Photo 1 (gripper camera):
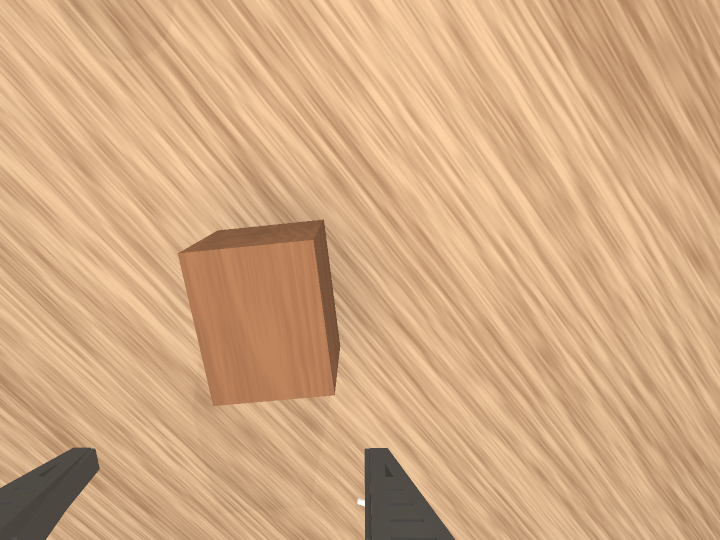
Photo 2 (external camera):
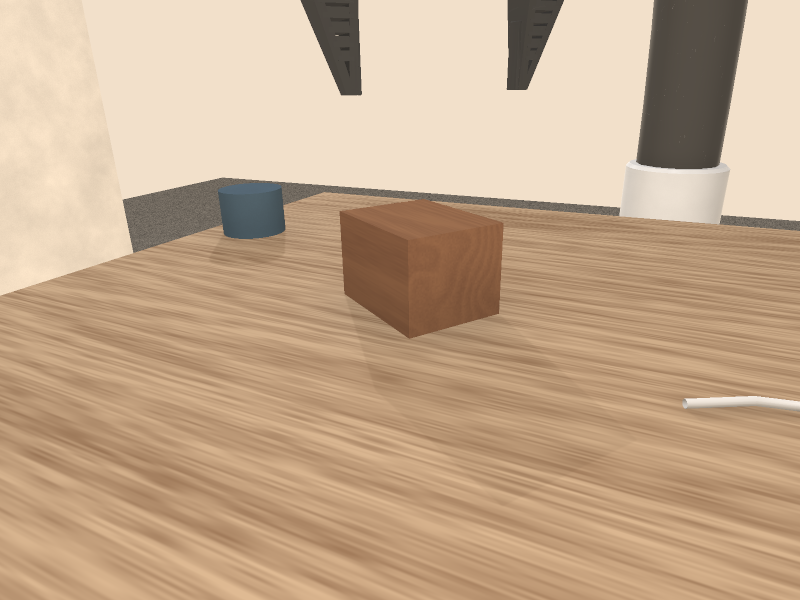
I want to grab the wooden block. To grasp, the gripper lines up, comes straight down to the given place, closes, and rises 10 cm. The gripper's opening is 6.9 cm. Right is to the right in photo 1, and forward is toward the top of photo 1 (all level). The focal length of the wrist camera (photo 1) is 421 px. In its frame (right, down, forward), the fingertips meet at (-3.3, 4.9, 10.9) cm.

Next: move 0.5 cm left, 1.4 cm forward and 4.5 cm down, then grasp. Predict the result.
The fingers miss it, and close on air.

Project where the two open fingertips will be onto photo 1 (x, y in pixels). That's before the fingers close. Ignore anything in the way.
(153, 333) and (348, 333)
